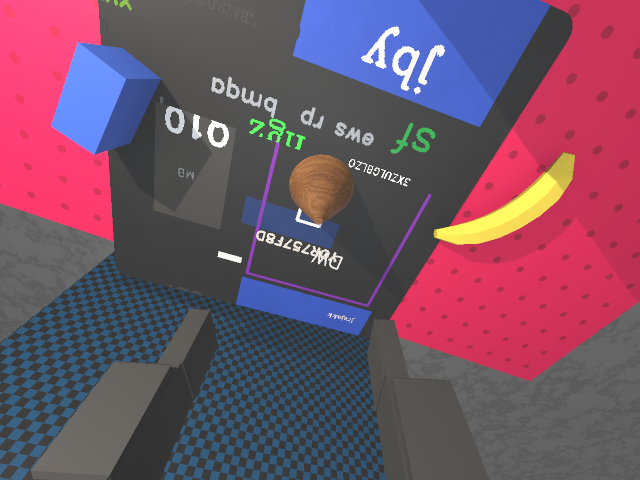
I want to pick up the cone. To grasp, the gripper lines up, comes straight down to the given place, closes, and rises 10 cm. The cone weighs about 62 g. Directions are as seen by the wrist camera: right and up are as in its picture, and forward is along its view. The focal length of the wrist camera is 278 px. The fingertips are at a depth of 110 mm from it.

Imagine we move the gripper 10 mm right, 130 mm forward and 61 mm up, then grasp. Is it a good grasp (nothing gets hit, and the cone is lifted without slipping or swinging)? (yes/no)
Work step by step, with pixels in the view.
Open fingertips: (283, 209) and (354, 213)
Their height above the table: 58 mm
Way in: clear.
The fingers overlap it by 20 mm from their tips.
Width at the pads: 21 mm
Once gripped, the pads press on it about 20° from head-on.
Weight: about 62 g
Center of mass: (320, 195), 1 mm horizontally from the middle of where it's gripped
The pads can hold that.
Answer: yes
